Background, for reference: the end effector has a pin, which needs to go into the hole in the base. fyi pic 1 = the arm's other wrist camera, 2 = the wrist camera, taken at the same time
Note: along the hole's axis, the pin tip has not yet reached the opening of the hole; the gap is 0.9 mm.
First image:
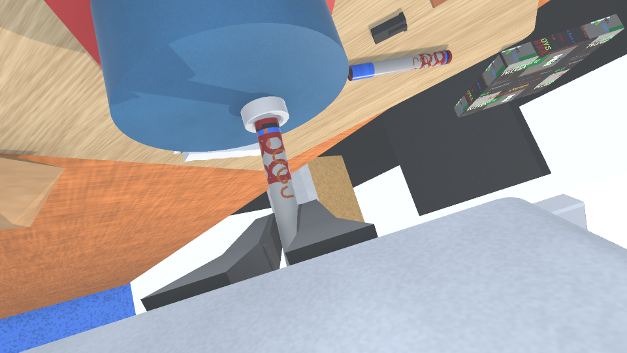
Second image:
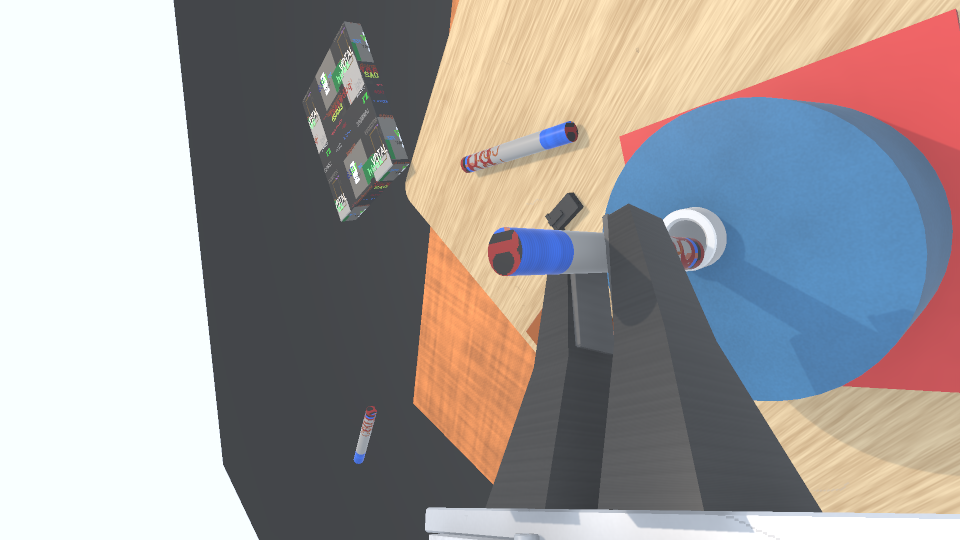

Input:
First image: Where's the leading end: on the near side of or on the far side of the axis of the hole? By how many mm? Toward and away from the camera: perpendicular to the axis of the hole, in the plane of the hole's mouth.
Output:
Near side, 4 mm
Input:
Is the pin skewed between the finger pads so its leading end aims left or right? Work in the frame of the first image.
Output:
Right
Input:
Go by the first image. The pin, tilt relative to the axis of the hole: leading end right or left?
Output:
Right
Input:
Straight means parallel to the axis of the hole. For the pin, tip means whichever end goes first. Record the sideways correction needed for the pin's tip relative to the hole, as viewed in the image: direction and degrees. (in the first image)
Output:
Left, 4°
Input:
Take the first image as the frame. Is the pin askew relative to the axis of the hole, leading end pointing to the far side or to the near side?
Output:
Near side
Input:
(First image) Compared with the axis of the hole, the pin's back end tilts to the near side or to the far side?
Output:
Far side
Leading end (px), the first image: [266, 121]
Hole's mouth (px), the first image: [267, 122]
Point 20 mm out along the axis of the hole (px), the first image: [281, 168]
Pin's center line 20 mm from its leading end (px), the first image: [277, 171]
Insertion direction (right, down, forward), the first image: [-0.30, -0.93, 0.21]
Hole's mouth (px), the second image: [684, 240]
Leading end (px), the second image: [688, 253]
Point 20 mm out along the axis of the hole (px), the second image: [647, 251]
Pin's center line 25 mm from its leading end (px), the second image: [642, 253]
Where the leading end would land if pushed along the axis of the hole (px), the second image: [689, 253]
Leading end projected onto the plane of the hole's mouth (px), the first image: [265, 119]
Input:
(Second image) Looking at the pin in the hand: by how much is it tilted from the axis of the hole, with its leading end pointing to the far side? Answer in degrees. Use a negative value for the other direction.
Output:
4
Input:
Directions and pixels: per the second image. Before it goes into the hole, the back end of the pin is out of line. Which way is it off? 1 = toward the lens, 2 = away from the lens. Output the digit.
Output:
1
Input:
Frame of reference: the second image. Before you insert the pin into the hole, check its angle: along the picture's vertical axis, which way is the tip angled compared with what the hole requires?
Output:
Down
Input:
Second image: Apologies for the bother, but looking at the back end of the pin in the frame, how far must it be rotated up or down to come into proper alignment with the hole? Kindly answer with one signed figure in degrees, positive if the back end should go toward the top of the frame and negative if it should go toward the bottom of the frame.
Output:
-9°
